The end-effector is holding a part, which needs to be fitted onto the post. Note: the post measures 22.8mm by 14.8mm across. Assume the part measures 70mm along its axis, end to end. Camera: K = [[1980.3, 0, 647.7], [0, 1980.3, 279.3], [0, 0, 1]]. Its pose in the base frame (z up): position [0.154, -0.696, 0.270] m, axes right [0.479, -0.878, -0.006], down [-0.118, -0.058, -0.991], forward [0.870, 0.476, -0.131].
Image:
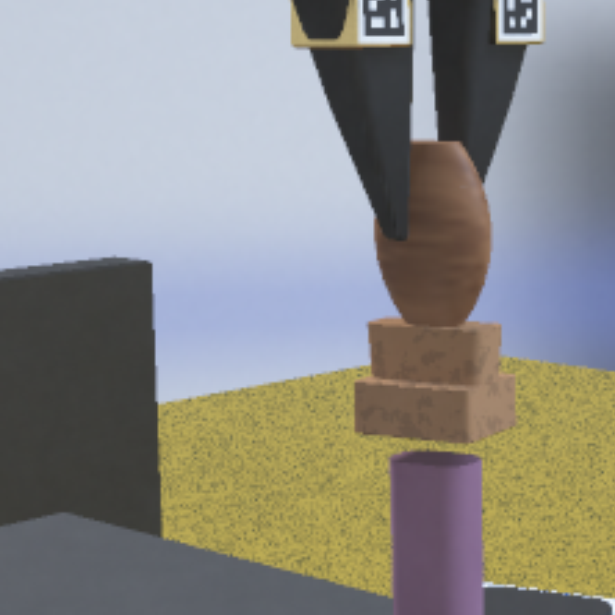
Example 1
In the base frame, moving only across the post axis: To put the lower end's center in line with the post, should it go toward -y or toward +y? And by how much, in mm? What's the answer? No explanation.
0 mm

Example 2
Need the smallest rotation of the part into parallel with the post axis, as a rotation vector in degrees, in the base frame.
[0, 0, 0]

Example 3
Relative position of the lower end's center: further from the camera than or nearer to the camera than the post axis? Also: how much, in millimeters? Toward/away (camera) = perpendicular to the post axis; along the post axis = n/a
Hard to tell from this view: somewhere between 7 mm nearer and 6 mm further. I'd look again from closer, or from another side.

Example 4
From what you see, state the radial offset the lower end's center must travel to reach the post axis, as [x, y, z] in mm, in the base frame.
[-0.4, 0.2, 0.0]

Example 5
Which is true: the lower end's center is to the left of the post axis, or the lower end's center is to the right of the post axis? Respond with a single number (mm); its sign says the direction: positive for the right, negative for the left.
0

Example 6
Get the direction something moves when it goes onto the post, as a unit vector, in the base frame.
[0.00, 0.00, -1.00]

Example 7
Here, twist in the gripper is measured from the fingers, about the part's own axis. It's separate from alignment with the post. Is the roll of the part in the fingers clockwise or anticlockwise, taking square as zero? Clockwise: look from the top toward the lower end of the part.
anticlockwise

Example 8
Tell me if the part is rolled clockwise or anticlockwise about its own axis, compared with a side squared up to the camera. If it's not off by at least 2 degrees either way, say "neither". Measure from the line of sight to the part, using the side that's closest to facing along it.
clockwise

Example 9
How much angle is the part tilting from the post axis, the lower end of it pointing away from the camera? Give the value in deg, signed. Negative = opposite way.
0
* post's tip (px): (435, 458)
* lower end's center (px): (436, 429)
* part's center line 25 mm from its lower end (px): (434, 328)
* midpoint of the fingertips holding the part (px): (426, 236)
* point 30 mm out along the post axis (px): (433, 337)
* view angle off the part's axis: 78 degrees
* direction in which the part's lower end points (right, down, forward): [0.00, 0.99, 0.13]
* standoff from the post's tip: 7 mm
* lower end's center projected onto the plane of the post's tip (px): (436, 458)
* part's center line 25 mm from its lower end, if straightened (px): (434, 328)
